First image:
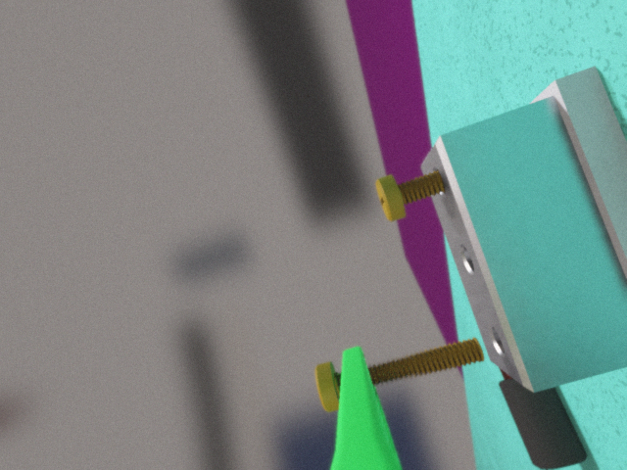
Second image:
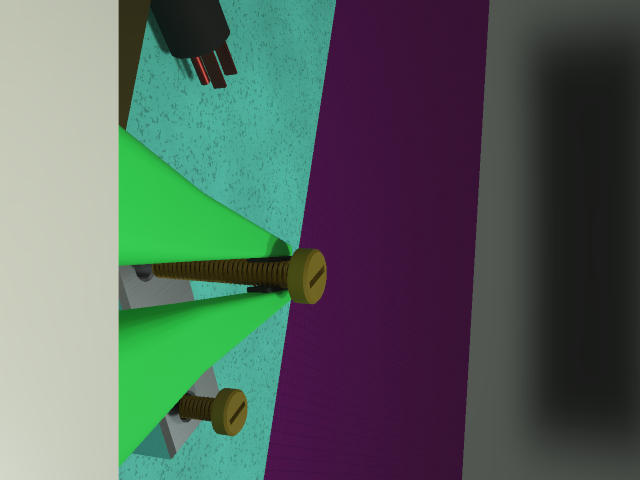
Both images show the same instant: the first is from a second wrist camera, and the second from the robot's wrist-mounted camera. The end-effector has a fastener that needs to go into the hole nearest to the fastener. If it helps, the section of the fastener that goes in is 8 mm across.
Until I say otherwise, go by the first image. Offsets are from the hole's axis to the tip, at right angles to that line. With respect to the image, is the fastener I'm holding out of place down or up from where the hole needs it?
down

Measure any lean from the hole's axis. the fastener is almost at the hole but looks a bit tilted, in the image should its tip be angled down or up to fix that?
its tip should be angled up.

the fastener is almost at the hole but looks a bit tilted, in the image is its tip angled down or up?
its tip is angled down.

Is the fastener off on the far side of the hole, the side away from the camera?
No

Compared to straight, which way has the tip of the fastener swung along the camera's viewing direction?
Away from the camera
